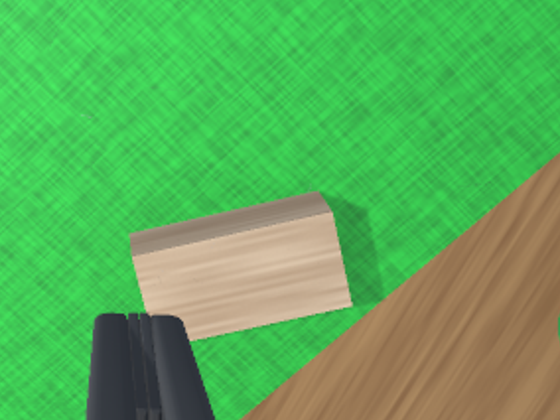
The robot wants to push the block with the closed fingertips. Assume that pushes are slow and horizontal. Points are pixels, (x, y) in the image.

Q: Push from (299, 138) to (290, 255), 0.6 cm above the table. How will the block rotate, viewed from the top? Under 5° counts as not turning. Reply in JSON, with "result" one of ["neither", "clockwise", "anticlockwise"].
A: {"result": "clockwise"}

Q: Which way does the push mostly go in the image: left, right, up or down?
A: down
